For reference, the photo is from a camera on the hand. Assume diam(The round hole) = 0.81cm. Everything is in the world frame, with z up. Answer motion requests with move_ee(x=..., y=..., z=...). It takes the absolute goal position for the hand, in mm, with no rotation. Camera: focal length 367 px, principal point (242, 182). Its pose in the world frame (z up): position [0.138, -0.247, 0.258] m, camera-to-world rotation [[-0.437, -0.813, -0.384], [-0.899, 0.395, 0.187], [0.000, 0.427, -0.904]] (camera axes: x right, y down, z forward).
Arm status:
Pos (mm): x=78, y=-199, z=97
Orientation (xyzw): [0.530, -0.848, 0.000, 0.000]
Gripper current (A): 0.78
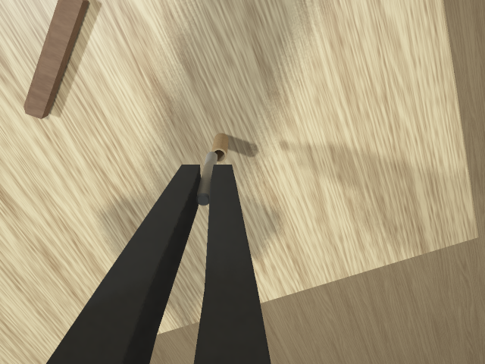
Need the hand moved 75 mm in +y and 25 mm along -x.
move_ee(x=53, y=-124, z=97)

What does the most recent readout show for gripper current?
0.78 A
